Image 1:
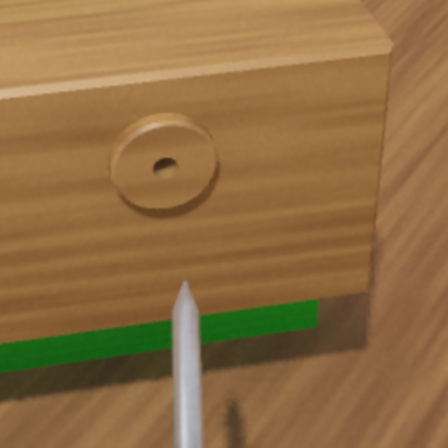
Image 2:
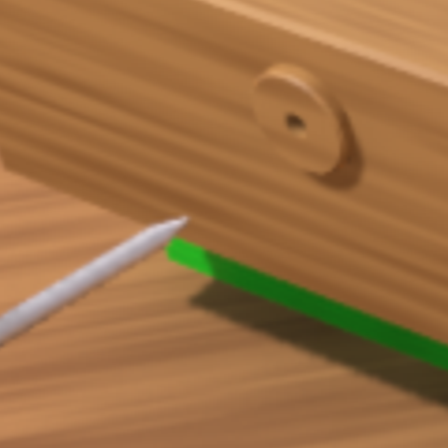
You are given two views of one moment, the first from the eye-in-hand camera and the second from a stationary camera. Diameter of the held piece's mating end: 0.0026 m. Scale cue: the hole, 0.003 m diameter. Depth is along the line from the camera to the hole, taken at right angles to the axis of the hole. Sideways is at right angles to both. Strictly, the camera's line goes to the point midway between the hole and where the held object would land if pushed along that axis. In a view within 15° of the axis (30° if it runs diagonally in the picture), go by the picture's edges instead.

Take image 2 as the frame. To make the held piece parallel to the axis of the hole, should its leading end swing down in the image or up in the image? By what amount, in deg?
up, 8°
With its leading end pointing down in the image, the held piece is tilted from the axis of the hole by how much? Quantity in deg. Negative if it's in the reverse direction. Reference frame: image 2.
+8
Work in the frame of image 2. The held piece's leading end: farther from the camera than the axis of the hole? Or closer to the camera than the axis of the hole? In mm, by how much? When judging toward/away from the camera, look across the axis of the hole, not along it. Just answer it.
farther, 2 mm
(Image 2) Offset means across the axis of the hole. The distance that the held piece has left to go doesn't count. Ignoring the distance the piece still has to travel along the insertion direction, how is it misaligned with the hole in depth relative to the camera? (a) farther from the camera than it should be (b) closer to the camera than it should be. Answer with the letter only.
a
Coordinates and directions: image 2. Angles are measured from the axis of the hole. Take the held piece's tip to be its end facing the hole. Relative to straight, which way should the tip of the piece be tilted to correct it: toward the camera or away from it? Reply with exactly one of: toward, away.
away
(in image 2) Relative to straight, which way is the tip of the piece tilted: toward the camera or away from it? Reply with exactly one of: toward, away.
toward
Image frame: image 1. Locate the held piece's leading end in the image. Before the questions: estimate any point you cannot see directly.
[184, 282]
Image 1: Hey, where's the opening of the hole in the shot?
[165, 168]
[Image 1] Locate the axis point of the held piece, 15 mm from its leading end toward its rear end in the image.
[188, 411]
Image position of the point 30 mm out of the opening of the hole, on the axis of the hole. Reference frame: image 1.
[236, 384]
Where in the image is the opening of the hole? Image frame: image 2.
[295, 125]
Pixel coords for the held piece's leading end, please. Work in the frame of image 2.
[188, 218]
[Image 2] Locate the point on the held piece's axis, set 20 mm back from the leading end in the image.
[24, 317]
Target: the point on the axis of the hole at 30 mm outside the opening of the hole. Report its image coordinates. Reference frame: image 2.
[96, 287]
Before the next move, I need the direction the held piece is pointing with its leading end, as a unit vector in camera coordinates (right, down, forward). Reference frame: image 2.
[0.71, -0.49, 0.51]
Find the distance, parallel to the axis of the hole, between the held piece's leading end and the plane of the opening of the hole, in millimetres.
16 mm
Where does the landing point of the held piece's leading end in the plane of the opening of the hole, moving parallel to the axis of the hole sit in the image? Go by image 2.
[289, 136]
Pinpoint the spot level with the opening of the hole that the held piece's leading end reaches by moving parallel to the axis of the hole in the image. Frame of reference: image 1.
[154, 182]
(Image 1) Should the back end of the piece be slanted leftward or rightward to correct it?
It should be slanted rightward.
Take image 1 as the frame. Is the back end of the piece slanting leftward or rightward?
It slants leftward.
